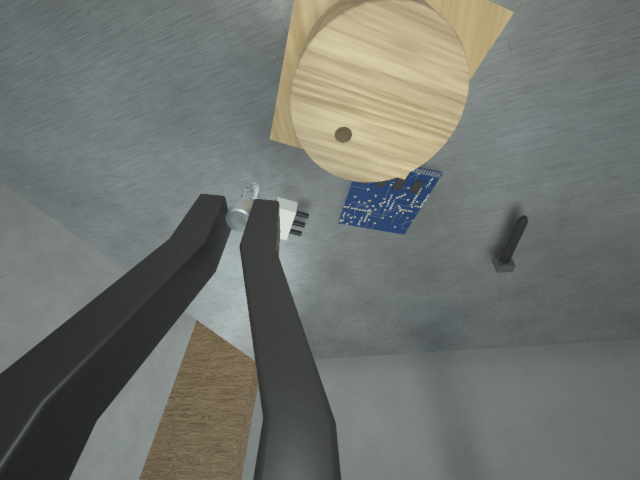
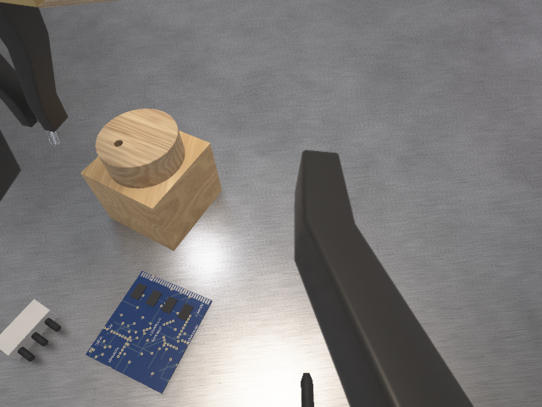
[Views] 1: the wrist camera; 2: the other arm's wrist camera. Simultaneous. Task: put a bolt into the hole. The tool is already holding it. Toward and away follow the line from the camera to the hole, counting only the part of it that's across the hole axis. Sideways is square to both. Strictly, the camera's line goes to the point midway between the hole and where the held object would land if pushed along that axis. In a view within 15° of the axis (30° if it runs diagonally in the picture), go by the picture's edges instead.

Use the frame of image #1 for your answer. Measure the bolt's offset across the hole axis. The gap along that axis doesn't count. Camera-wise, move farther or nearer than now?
Nearer

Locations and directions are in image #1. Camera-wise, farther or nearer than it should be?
Farther

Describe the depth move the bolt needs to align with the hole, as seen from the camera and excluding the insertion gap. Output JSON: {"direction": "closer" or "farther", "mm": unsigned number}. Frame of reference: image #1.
{"direction": "closer", "mm": 24.4}

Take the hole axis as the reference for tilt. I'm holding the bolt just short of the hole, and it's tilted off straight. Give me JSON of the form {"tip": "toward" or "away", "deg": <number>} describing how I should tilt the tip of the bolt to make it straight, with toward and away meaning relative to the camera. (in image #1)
{"tip": "toward", "deg": 11.0}

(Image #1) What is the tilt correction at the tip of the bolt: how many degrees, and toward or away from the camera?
11.0° toward the camera

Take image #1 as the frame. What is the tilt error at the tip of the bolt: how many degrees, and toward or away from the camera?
11.0° away from the camera

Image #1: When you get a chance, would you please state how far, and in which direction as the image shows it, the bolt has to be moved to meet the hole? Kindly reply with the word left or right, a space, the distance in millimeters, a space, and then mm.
right 30.0 mm
